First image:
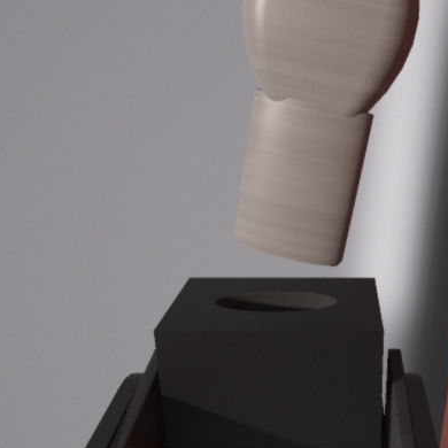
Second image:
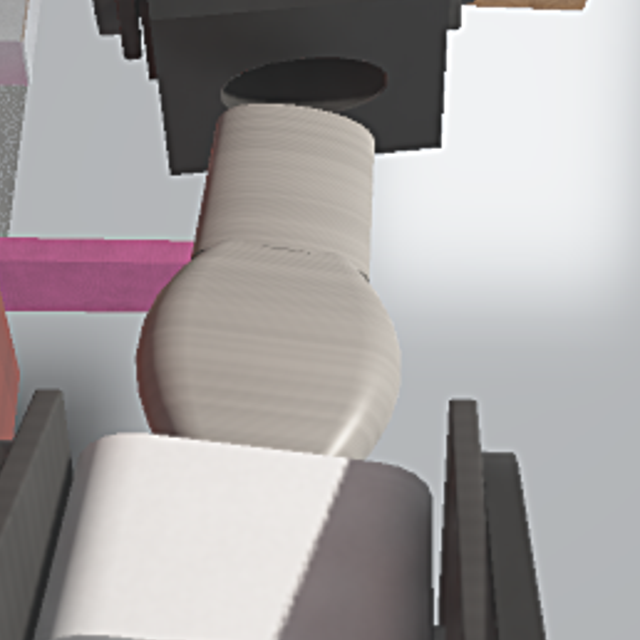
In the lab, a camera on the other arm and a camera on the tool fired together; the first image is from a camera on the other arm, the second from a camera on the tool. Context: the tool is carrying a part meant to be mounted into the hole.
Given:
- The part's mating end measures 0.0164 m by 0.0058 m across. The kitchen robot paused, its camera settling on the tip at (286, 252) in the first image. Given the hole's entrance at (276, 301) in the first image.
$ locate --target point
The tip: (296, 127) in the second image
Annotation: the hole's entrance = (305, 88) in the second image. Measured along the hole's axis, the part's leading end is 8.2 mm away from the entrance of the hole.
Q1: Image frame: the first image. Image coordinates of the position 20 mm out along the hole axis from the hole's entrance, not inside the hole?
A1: (271, 169)
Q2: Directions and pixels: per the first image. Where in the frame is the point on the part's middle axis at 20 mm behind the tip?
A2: (312, 113)
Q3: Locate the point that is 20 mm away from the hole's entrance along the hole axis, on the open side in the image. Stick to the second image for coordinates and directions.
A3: (333, 207)
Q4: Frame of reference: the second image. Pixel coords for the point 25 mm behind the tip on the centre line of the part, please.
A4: (277, 298)
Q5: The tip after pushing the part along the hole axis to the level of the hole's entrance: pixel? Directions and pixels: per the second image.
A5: (287, 81)
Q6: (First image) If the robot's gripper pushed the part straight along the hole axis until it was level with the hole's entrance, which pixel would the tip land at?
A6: (288, 304)
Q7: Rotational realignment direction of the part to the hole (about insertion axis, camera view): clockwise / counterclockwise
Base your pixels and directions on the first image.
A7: counterclockwise
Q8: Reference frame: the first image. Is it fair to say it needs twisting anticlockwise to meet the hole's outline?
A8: Yes
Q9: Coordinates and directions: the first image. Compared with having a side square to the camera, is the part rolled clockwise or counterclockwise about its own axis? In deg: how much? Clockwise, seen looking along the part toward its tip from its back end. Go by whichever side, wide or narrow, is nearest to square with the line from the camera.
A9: 10.2° clockwise
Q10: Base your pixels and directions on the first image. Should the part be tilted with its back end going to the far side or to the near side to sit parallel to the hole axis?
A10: far side
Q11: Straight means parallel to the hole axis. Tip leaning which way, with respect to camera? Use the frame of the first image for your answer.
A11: Away from the camera.
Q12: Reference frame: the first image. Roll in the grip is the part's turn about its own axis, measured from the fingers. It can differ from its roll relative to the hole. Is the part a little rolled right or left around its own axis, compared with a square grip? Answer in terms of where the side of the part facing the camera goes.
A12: left
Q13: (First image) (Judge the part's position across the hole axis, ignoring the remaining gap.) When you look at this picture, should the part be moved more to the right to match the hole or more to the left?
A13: left
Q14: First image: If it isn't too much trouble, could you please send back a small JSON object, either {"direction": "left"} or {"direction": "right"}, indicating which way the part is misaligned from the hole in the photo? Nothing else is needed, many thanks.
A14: {"direction": "right"}
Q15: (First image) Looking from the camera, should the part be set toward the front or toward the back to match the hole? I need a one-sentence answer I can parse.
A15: It should be set toward the back.
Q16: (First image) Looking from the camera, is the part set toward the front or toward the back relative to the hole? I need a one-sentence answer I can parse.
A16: It is set toward the front.
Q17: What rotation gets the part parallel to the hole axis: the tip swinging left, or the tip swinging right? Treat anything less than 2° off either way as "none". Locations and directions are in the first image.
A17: right
